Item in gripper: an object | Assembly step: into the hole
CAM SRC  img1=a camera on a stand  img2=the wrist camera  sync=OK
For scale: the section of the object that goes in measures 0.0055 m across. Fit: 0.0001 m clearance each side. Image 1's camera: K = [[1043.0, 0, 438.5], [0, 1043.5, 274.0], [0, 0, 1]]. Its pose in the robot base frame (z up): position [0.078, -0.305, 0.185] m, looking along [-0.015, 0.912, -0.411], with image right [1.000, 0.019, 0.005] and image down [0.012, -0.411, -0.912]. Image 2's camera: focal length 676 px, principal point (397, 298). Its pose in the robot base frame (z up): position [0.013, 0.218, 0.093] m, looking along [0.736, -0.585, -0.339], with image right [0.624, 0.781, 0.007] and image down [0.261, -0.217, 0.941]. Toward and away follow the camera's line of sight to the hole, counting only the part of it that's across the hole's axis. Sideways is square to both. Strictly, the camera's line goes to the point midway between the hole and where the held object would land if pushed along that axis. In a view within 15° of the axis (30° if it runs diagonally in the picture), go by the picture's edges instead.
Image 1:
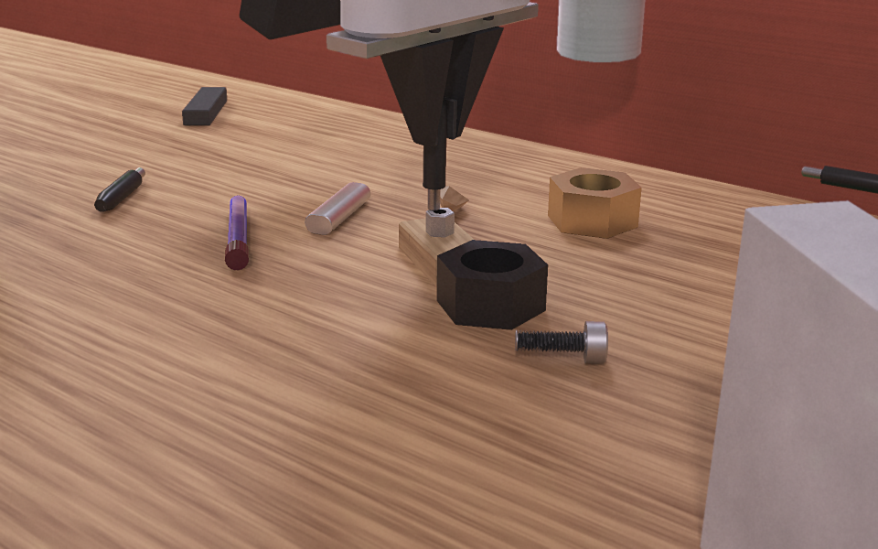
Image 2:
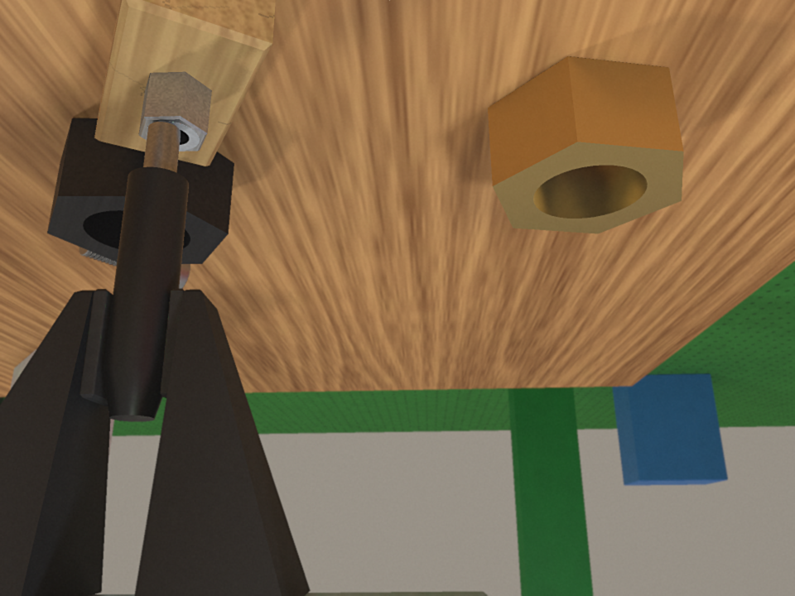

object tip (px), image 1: (433, 209)
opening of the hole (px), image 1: (440, 211)
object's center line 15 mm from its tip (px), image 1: (434, 177)
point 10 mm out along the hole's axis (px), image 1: (440, 189)
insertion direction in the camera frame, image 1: [0.00, 0.91, 0.41]
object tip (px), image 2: (165, 126)
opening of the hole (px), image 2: (172, 136)
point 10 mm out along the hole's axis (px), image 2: (166, 184)
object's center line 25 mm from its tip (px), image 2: (150, 256)
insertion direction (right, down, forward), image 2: [-0.01, -0.94, 0.34]
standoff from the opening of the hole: 0.0 cm
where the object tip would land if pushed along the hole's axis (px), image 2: (165, 125)
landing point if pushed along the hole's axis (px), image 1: (433, 210)
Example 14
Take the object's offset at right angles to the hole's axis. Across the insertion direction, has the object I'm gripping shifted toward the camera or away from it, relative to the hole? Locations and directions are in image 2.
It has shifted toward the camera.
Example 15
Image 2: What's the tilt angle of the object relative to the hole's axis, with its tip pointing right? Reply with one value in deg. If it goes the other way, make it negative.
-1
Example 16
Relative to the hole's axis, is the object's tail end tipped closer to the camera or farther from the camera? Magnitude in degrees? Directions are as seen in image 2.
0°
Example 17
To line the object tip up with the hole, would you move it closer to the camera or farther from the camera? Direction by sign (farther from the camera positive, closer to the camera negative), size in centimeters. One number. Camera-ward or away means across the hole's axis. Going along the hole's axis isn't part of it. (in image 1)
-0.2
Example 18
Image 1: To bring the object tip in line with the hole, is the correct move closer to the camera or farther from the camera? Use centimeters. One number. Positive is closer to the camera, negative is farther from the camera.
0.2
